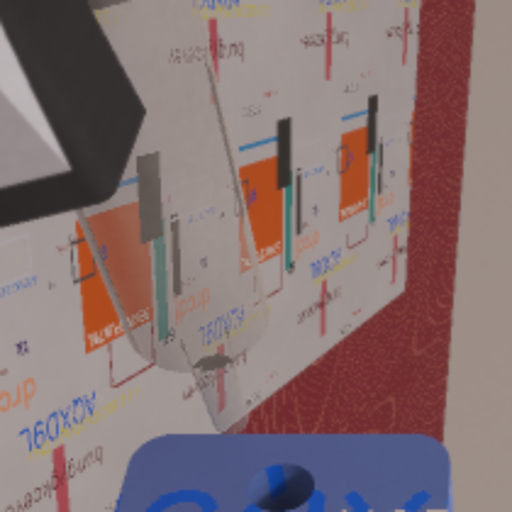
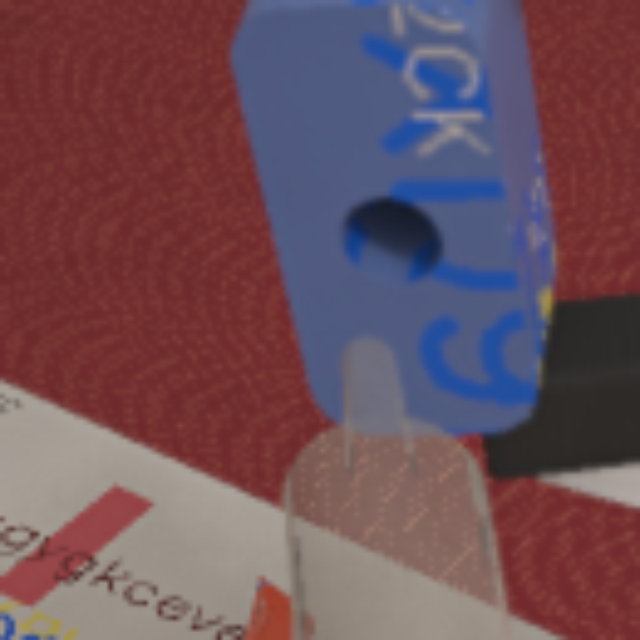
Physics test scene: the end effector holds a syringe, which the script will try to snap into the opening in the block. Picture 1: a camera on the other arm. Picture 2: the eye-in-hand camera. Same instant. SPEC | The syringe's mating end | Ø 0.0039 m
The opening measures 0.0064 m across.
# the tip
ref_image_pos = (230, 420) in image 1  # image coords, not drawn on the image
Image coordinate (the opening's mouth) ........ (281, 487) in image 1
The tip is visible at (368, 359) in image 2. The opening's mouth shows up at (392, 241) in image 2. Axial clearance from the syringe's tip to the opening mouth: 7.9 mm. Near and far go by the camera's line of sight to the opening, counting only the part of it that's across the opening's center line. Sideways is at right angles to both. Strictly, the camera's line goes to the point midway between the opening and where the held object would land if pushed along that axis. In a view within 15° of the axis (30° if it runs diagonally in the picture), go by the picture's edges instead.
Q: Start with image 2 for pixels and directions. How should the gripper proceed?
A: Tilt the syringe's tail end 11 degrees to the left and 7 degrees further from the camera, pivoting on its tip. Move the syringe 3.7 mm nearer to the camera. Then slide it straight in.
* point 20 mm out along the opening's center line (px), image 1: (242, 323)
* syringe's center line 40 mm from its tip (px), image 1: (113, 54)
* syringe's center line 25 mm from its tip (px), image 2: (398, 600)
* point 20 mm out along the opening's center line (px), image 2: (344, 431)
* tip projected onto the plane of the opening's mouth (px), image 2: (385, 288)
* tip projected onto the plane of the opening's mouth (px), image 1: (246, 479)
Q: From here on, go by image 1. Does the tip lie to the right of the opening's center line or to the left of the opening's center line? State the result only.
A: left
